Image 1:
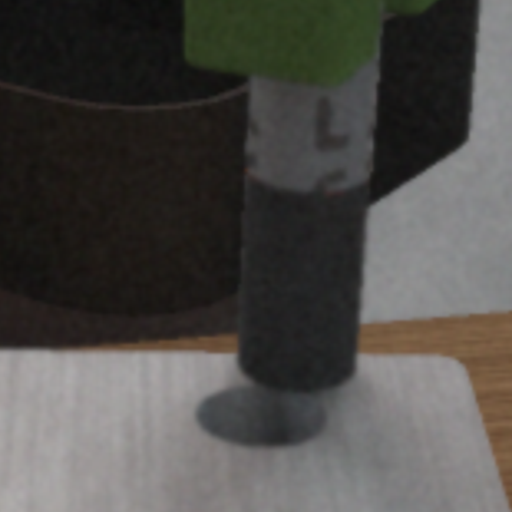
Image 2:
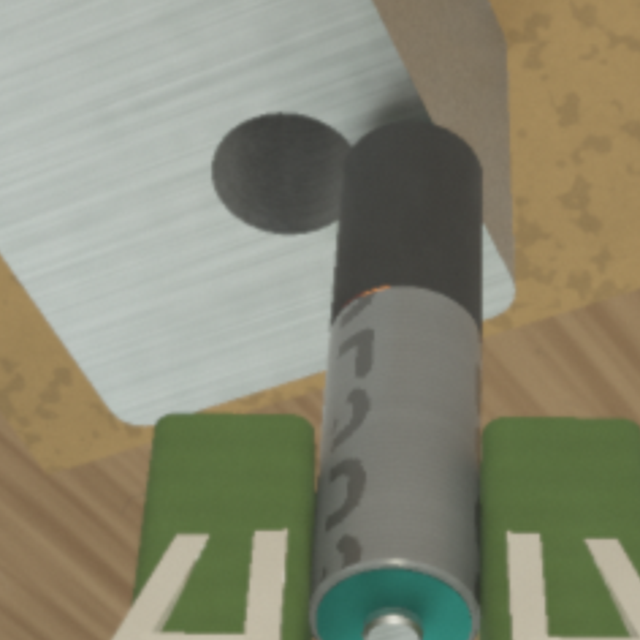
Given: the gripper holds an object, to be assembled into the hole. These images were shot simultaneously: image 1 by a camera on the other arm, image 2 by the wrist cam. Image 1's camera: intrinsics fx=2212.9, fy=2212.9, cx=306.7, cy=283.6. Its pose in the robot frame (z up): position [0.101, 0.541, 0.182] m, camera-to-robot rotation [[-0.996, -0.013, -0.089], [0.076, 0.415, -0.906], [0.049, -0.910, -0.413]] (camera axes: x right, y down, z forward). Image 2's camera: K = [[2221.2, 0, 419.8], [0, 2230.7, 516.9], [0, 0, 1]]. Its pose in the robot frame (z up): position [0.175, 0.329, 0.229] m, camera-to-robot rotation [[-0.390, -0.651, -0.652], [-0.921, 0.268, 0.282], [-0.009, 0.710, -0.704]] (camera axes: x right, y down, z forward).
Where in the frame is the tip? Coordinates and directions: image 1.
(296, 367)
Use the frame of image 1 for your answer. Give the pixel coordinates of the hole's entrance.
(262, 416)
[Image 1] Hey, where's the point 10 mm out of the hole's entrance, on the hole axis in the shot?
(267, 307)
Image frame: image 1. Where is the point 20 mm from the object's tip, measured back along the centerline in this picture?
(309, 155)
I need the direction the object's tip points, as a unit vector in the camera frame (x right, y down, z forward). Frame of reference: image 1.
[-0.05, 0.90, 0.43]
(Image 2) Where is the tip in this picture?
(412, 176)
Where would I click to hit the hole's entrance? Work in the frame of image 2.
(286, 175)
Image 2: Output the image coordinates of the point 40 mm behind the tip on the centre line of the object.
(395, 574)
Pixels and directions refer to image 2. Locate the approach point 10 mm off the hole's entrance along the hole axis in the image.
(279, 260)
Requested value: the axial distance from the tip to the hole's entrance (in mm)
0.2 mm
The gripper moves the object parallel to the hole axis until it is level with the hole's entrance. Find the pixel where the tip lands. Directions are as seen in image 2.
(412, 174)
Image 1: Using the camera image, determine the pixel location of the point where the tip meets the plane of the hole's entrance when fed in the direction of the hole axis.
(296, 369)
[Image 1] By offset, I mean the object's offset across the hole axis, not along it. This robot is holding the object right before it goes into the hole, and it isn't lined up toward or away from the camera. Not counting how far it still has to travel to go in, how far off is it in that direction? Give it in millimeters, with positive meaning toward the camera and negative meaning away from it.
-9.0 mm
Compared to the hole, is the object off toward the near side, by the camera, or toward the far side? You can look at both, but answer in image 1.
Toward the far side, 9.0 mm.
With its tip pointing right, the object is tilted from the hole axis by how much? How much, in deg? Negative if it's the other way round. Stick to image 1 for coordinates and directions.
0
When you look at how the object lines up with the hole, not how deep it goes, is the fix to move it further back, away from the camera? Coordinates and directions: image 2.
Yes
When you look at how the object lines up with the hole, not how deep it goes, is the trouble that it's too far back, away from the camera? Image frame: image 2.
No
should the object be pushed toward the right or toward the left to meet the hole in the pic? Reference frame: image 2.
toward the left
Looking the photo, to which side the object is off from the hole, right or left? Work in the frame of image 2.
Right
